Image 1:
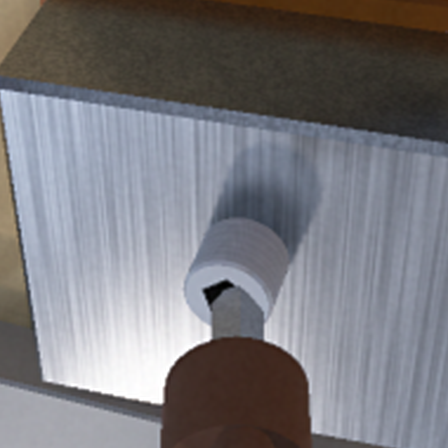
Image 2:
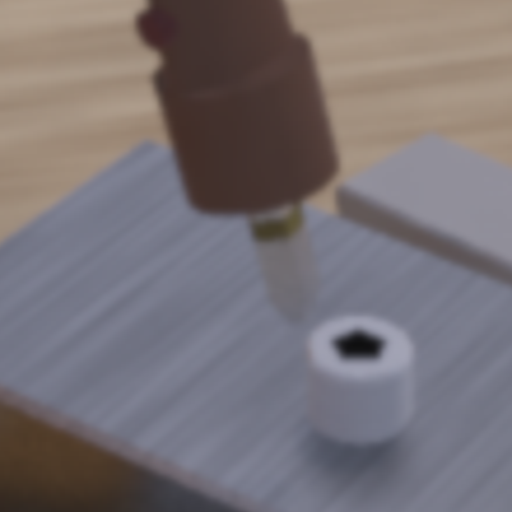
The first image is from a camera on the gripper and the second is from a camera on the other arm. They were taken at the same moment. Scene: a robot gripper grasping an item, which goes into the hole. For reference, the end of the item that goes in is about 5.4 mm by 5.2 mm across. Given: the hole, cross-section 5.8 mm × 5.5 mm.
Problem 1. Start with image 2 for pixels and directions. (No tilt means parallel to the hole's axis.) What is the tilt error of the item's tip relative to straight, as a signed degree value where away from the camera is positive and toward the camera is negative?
-9°
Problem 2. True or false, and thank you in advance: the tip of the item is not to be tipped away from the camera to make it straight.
False
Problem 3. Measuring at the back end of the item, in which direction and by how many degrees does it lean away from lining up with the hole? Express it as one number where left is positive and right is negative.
+12°
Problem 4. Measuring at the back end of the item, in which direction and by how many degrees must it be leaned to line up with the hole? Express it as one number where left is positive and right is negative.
-12°
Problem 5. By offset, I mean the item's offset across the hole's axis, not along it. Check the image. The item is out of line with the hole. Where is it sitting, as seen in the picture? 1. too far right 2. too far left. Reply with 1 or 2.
2
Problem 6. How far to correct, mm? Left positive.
-5.7 mm
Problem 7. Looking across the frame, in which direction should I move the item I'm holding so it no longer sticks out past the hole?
To the right.
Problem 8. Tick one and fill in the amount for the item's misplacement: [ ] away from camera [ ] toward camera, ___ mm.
Toward camera, 3.6 mm
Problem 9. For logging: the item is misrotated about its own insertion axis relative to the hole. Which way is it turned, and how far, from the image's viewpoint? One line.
clockwise 10 degrees
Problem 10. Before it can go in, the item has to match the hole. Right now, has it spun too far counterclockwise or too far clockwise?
clockwise
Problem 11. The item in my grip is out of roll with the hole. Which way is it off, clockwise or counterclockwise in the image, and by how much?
Clockwise, by 10°.
